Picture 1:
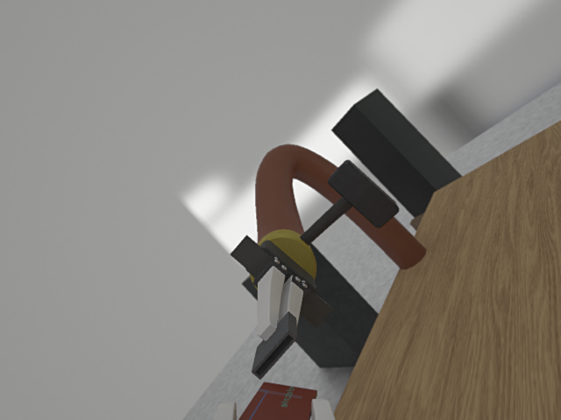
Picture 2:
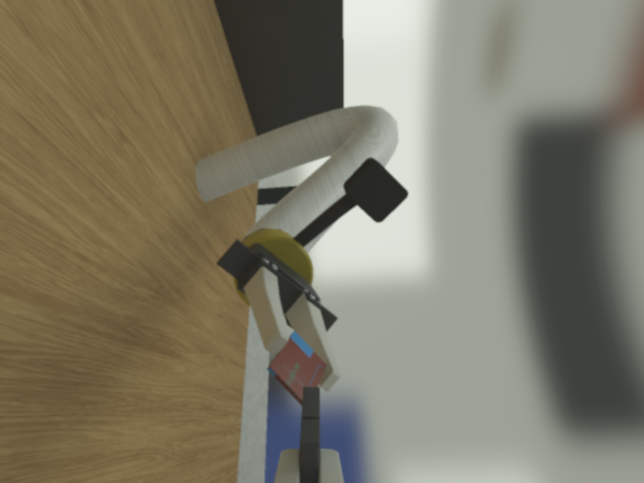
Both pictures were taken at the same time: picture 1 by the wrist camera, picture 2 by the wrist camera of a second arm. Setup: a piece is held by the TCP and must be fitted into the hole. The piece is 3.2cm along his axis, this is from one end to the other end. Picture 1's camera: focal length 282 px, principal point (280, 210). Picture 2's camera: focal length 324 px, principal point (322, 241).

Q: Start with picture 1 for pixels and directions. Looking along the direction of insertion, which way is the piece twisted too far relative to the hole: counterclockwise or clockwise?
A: clockwise
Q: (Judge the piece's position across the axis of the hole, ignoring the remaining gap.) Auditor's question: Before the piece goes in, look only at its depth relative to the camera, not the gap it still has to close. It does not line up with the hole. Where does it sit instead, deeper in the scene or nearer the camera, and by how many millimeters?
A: Deeper in the scene, 6.3 mm
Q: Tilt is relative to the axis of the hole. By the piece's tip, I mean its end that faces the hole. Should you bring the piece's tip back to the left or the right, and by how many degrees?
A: The left, 15°
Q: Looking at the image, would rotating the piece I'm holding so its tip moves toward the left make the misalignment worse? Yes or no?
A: No
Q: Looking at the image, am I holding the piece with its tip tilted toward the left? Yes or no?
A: No
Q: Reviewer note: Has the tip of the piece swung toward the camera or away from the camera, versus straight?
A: The tip has swung 6° away from the camera.
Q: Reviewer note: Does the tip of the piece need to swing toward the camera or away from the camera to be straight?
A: The tip needs to swing 6° toward the camera.
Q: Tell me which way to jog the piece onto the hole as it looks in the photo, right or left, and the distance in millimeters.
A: Left, 7.8 millimeters
